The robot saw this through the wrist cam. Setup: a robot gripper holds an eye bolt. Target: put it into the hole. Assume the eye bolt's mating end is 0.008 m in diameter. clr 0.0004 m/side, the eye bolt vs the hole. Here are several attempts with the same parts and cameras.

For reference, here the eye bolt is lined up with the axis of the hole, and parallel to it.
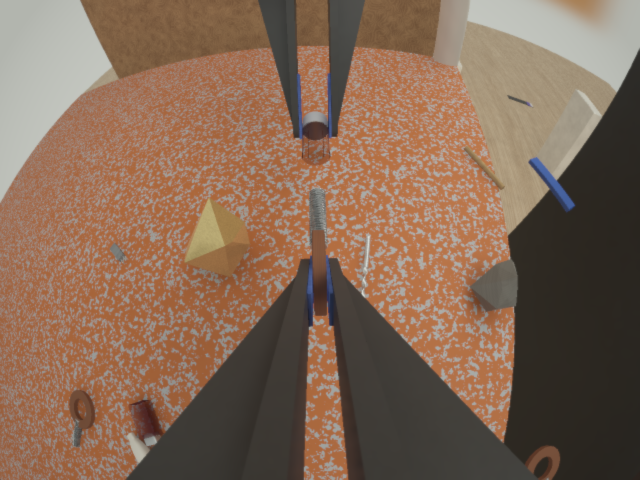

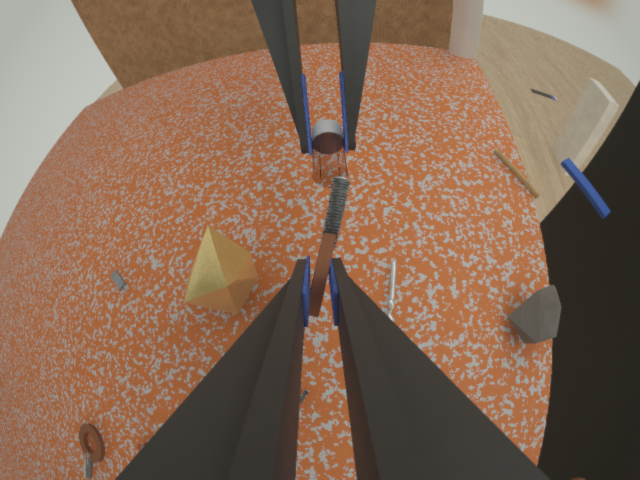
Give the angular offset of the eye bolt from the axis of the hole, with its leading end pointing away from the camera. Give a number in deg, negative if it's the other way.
-23
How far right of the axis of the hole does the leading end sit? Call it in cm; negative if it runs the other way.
0.48
